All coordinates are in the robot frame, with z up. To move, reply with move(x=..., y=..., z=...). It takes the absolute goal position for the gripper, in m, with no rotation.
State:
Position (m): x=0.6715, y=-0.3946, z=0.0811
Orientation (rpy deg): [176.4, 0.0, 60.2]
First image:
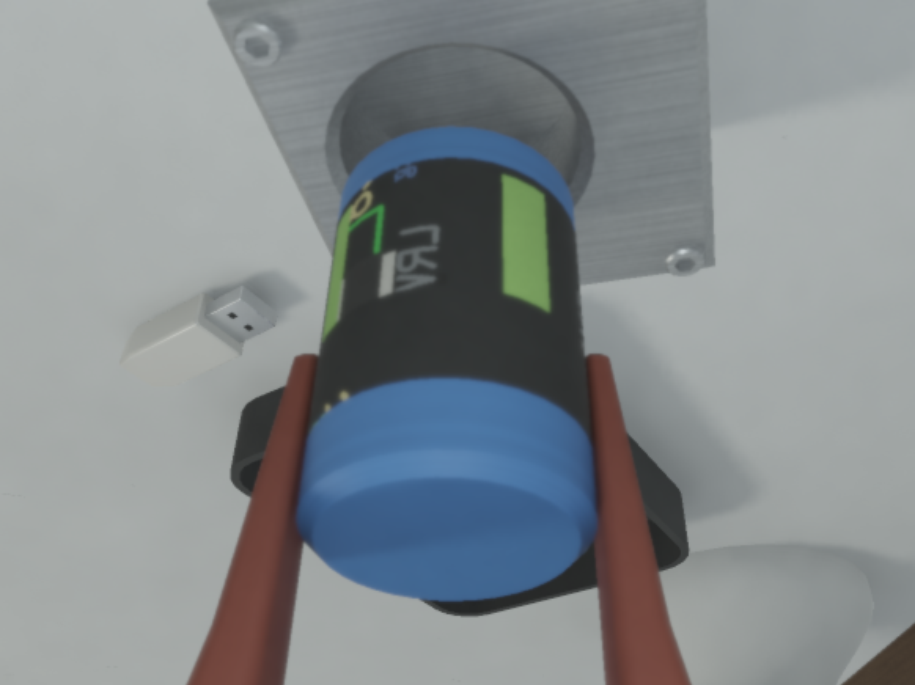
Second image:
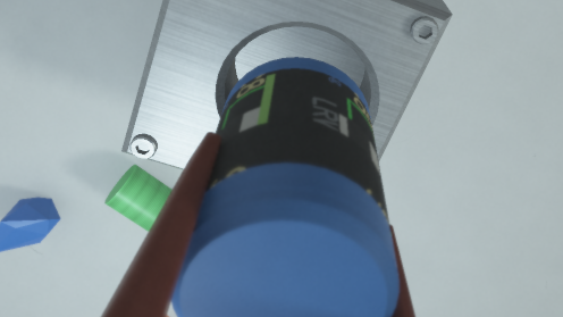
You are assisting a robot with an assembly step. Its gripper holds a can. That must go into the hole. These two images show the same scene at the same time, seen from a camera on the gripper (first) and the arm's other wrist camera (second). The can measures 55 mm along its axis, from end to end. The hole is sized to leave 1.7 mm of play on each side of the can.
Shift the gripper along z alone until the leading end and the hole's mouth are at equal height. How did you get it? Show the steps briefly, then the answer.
Now at x=0.6715, y=-0.3946, z=0.0811
Move by x=0.0000, y=0.0000, z=-0.0112
x: 0.6715 + 0.0000 = 0.6715
y: -0.3946 + 0.0000 = -0.3946
z: 0.0811 - 0.0112 = 0.0699
=> move(x=0.6715, y=-0.3946, z=0.0699)
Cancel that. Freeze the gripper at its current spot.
move(x=0.6715, y=-0.3946, z=0.0811)
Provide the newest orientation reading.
[176.4, 0.0, 60.2]
